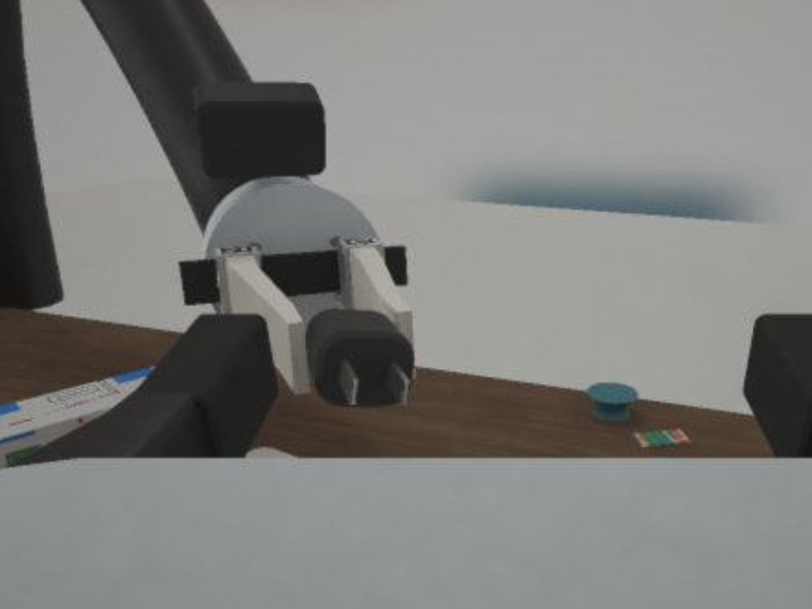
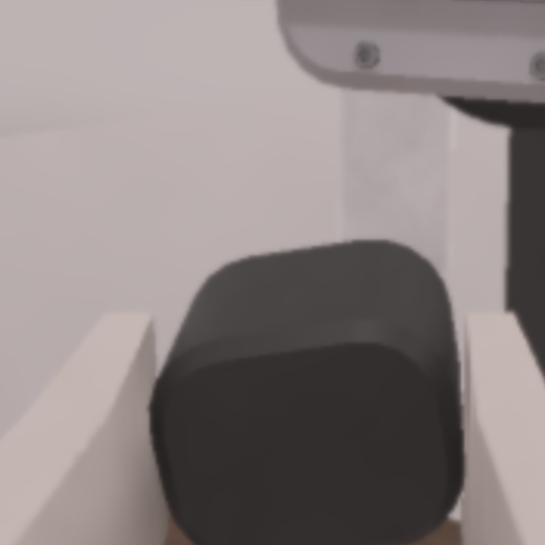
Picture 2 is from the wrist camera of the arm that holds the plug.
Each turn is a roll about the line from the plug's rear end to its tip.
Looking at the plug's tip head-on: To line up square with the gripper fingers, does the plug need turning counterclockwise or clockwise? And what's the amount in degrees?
9° counterclockwise

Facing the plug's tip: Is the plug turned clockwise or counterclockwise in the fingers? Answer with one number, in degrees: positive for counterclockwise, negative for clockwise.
-9

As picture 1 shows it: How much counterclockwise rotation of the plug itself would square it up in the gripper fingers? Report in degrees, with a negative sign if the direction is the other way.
9

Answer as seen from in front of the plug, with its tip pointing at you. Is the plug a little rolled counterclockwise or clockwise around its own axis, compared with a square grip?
Clockwise
